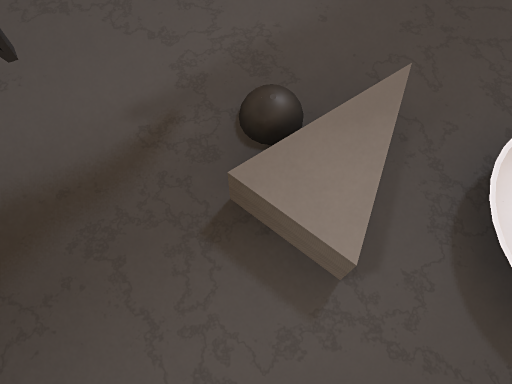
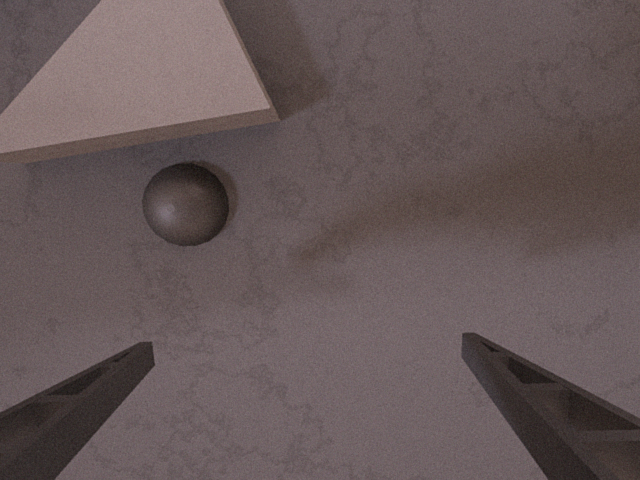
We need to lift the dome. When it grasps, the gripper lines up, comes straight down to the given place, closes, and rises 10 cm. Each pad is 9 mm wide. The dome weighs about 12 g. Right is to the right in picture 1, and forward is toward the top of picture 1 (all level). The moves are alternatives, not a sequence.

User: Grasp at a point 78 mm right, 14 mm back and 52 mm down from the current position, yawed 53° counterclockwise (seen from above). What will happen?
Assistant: A finger hits the triangular block on the way in.

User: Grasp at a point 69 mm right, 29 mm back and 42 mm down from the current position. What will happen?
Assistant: The fingers miss it, and close on air.
